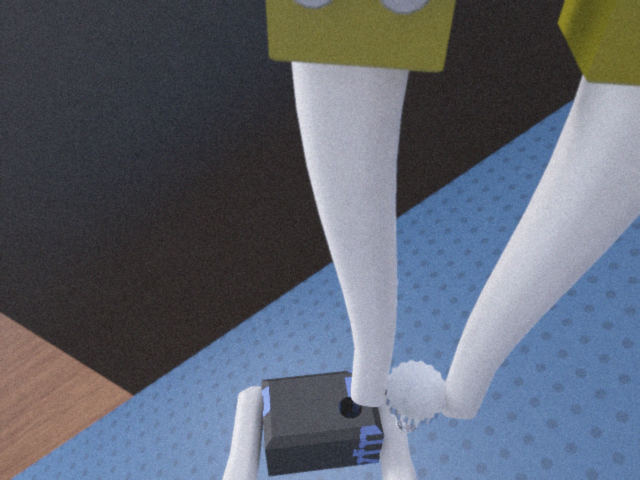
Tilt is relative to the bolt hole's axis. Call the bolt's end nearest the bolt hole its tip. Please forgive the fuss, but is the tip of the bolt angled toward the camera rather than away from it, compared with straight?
No

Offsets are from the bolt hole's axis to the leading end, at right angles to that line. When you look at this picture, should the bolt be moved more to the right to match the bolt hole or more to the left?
left

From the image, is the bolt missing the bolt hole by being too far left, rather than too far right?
No

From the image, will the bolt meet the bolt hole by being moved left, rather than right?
Yes

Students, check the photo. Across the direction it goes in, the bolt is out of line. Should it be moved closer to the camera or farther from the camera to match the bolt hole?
Farther

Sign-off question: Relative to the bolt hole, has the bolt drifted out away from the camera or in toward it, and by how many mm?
In toward the camera, 0.7 mm
